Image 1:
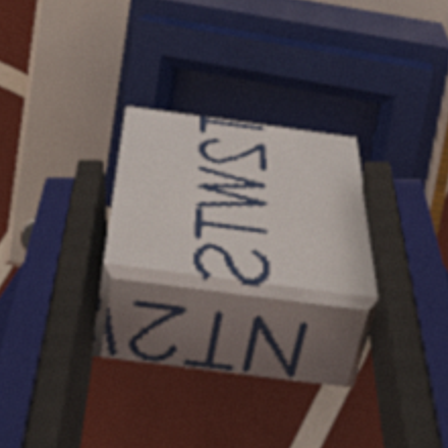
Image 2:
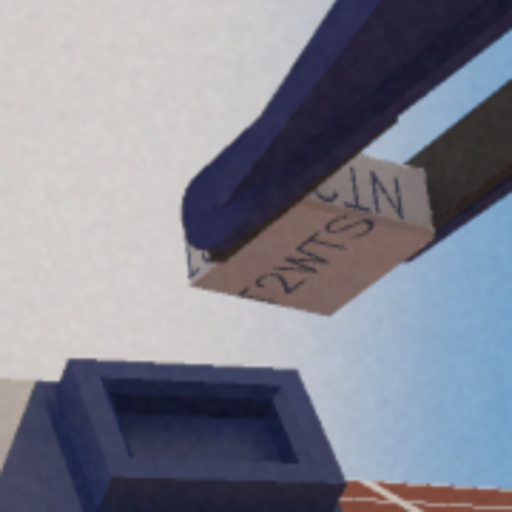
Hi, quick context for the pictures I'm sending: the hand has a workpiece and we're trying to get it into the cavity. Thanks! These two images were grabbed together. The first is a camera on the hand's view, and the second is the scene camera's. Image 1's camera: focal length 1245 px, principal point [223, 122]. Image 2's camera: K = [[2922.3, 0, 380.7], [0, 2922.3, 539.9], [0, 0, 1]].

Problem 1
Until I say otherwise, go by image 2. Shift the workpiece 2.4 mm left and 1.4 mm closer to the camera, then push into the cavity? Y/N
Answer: No. That move goes the wrong way. Swing the workpiece's tail end 19° left and 13° farther from the camera, pivoting on its leading end. Move the workpiece 2.4 mm right and 1.4 mm closer to the camera. Then slide it straight in.
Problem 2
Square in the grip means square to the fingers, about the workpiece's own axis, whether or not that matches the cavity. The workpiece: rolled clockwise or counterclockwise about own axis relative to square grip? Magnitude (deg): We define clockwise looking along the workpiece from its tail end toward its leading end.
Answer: 9° clockwise
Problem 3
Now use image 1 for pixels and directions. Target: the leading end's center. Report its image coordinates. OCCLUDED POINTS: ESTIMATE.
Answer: [233, 160]
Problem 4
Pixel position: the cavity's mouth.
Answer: [266, 139]
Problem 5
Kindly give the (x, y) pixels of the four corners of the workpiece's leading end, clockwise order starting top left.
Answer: [133, 109], [345, 139], [328, 208], [124, 181]
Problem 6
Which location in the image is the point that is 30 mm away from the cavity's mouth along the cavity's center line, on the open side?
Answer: [233, 209]
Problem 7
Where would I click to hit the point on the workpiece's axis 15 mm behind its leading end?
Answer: [233, 267]
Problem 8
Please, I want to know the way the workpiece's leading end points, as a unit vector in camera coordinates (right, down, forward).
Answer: [0.01, -0.54, 0.84]
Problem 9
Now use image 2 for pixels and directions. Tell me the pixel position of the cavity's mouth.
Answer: [208, 420]
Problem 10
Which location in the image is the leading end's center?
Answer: [253, 270]
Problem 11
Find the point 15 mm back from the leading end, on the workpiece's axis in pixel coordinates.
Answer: [324, 214]
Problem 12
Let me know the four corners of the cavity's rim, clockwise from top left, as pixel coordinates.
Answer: [112, 384], [276, 392], [303, 456], [137, 450]
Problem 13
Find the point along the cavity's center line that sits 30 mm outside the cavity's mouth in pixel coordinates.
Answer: [288, 239]
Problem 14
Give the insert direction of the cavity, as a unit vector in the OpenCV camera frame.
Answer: [-0.35, 0.69, 0.63]
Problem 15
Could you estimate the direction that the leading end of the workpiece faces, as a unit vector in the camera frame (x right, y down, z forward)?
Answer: [-0.59, 0.37, 0.72]
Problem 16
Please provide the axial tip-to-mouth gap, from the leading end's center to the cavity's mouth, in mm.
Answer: 22.7
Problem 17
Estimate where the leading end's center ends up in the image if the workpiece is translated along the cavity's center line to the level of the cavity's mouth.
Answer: [193, 406]
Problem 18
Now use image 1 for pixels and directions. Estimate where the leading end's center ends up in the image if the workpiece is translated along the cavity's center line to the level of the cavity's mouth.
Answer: [258, 115]
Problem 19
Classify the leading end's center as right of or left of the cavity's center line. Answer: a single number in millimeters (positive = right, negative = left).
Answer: -0.8
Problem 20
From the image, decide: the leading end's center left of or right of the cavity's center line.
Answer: Left
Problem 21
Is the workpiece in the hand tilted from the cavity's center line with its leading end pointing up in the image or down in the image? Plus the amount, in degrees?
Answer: 22° up
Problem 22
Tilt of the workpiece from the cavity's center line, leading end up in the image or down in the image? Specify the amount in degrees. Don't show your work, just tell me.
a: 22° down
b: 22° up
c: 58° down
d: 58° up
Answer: b
